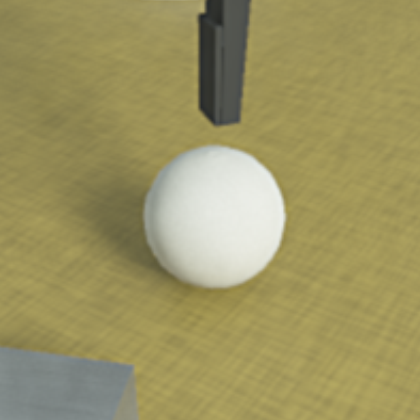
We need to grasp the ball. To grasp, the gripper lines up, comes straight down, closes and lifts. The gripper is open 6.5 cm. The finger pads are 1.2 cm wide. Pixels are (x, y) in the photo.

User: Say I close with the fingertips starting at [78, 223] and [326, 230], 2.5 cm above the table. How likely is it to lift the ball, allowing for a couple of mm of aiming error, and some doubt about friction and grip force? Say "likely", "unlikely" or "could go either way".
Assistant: could go either way
